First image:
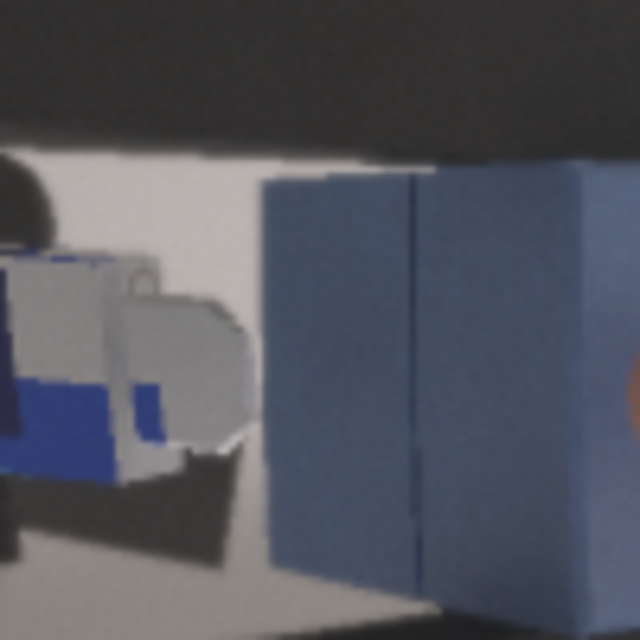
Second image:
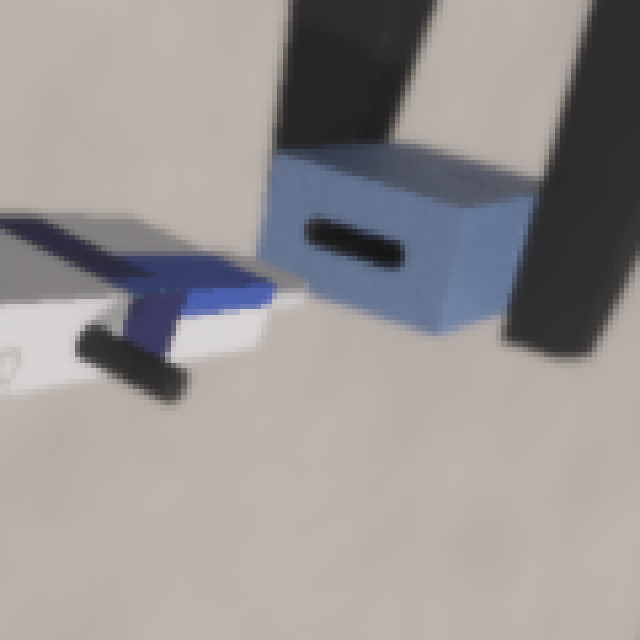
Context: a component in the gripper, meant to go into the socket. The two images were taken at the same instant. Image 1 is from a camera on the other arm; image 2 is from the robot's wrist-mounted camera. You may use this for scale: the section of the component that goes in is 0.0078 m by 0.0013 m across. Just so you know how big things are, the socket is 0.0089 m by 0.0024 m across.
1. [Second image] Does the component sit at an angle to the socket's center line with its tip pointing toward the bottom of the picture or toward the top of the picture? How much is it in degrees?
down, 4 degrees
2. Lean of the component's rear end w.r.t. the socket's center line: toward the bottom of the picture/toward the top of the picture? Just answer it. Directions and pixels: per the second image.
up
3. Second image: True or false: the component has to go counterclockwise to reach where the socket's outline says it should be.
True.
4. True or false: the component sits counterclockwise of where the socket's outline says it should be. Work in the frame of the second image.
False.
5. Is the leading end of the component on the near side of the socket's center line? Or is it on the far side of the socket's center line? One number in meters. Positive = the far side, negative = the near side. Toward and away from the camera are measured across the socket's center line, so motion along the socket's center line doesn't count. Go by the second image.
-0.0004
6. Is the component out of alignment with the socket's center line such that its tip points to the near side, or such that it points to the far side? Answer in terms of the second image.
far side
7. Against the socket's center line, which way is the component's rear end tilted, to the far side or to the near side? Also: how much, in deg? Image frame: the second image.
near side, 2 degrees
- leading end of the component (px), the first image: (250, 377)
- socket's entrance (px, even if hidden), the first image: (357, 370)
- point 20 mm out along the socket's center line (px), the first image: (172, 354)
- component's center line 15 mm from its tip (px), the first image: (112, 366)
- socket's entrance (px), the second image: (354, 243)
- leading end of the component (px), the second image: (281, 275)
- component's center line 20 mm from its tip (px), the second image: (125, 284)
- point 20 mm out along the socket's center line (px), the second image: (218, 270)
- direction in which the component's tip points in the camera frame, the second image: [0.26, 0.00, 0.97]
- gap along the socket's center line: 0.0126 m
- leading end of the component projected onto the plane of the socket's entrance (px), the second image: (362, 257)
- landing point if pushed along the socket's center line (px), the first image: (374, 389)
